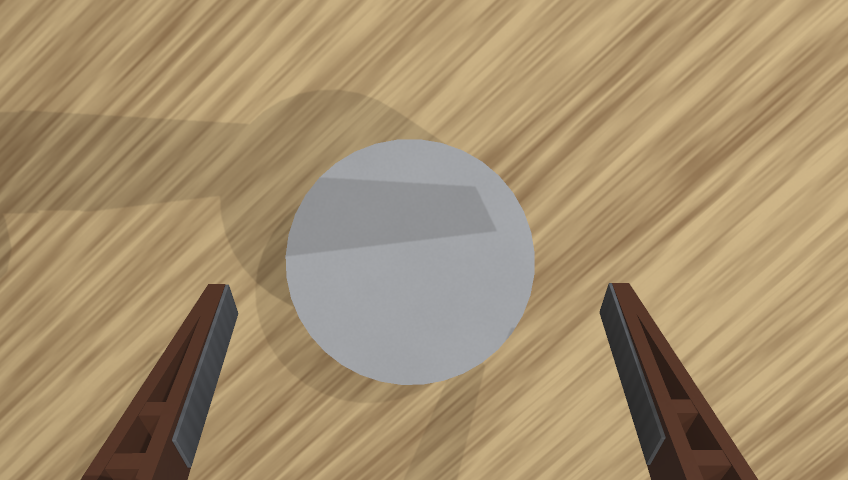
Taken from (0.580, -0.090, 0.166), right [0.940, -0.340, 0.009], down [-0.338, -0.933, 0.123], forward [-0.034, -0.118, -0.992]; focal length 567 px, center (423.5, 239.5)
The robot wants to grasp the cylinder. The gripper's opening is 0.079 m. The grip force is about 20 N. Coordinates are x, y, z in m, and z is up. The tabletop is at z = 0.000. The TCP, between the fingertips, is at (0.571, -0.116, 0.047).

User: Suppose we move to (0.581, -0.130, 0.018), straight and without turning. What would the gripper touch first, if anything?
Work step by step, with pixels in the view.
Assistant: Path of the gripper's tip: (419, 298) to (475, 310)
Height above the table: 0.047 m to 0.018 m
After 0.028 m, a finger hits the cylinder at (313, 321).
Answer: The cylinder

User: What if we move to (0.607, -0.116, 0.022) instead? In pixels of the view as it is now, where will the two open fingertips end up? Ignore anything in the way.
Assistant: (399, 228) and (706, 227)
